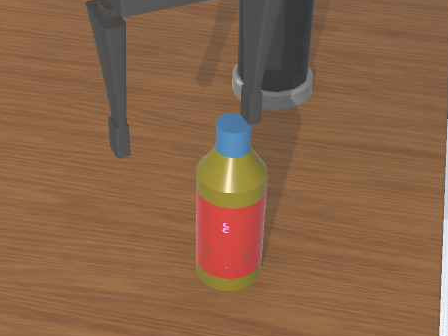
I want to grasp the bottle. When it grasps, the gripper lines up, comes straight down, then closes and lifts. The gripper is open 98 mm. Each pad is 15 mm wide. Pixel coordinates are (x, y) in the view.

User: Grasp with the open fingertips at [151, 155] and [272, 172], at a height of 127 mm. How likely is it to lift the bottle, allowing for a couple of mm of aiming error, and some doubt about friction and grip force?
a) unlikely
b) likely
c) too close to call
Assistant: c
